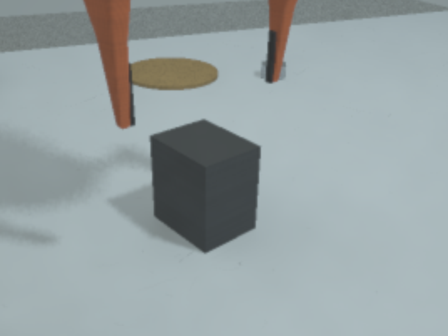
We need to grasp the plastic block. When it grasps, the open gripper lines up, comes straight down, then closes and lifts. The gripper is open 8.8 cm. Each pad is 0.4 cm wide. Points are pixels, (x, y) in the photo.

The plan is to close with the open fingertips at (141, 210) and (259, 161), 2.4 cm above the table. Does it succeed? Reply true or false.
true
